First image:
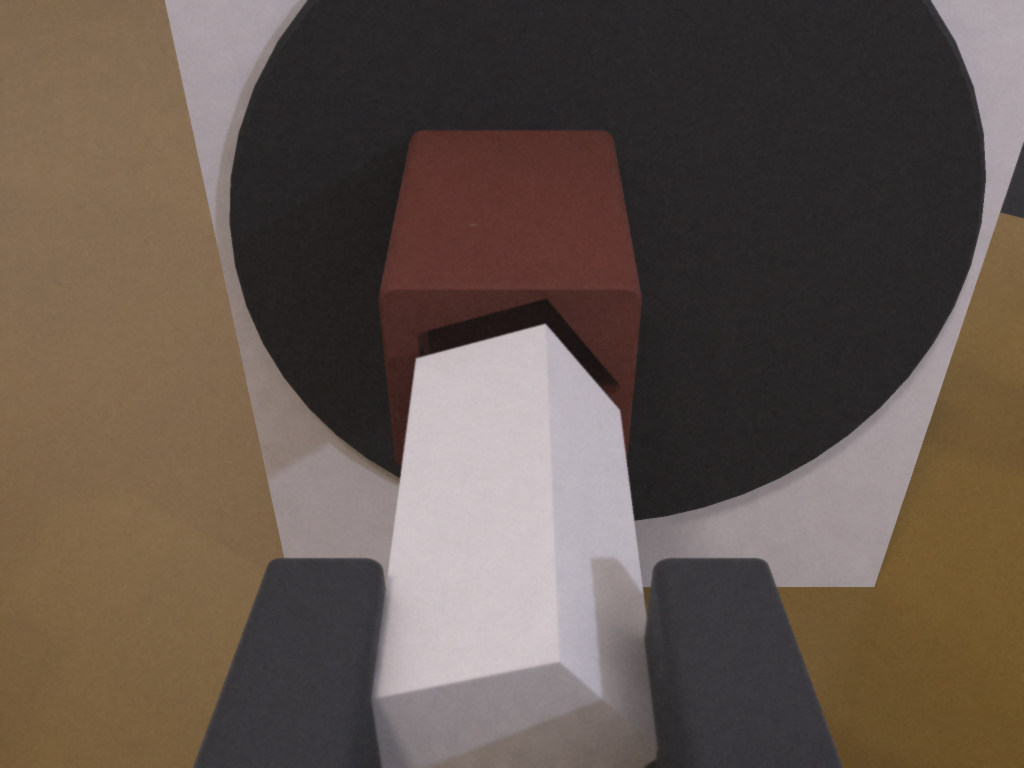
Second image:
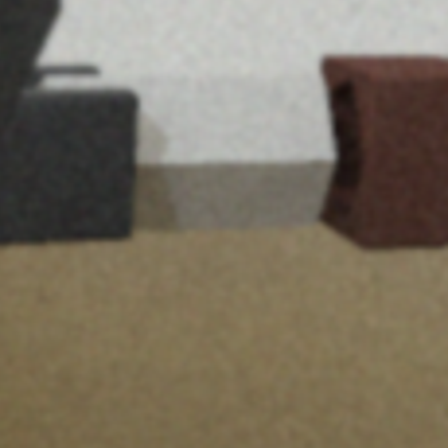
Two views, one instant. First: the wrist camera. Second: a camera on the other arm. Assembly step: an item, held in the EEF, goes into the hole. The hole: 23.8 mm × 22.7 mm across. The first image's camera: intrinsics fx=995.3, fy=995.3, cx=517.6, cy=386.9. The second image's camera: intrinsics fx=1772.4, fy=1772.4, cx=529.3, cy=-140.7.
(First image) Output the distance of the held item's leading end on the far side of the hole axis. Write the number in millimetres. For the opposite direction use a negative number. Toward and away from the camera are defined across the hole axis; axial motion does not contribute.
0
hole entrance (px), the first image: (510, 386)
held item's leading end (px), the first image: (509, 410)
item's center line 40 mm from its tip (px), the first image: (507, 737)
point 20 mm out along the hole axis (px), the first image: (509, 513)
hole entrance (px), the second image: (340, 149)
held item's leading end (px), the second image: (312, 147)
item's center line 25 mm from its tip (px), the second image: (150, 149)
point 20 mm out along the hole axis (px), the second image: (214, 151)
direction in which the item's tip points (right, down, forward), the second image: [0.92, 0.05, 0.40]
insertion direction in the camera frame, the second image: [0.92, 0.05, 0.40]
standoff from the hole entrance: 5 mm
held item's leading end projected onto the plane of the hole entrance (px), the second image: (340, 147)
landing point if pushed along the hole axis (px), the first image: (509, 384)
